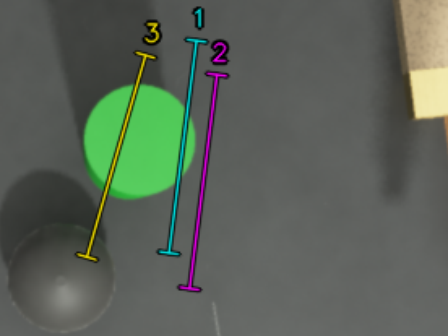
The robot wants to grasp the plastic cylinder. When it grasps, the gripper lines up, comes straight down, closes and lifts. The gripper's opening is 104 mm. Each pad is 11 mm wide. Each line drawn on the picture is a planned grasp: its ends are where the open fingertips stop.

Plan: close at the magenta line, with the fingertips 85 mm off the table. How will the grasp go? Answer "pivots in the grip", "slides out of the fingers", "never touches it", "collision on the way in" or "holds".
never touches it
